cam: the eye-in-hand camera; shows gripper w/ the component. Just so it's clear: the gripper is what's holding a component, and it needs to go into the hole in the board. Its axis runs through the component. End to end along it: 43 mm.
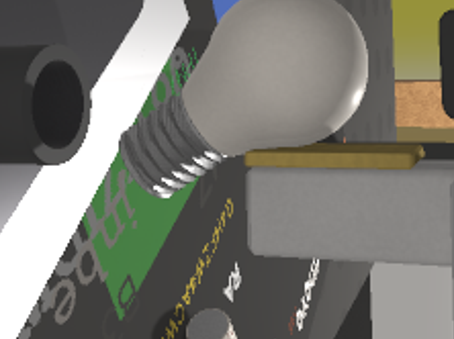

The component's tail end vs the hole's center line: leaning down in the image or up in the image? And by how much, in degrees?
up, 32.7°
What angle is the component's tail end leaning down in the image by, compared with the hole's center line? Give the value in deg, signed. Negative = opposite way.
-32.7
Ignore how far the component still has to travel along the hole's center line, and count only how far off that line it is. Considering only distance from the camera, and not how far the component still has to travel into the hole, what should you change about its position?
Move it closer to the camera
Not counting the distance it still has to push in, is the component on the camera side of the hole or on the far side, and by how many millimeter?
On the far side, 11 mm.
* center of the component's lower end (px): (144, 165)
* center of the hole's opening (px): (59, 104)
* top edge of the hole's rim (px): (60, 59)
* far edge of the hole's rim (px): (83, 106)
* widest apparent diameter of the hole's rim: 89 px
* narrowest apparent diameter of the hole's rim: 52 px
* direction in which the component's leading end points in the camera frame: [-0.80, 0.56, 0.23]
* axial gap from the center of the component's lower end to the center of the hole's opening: 0.010 m
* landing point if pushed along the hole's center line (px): (94, 164)
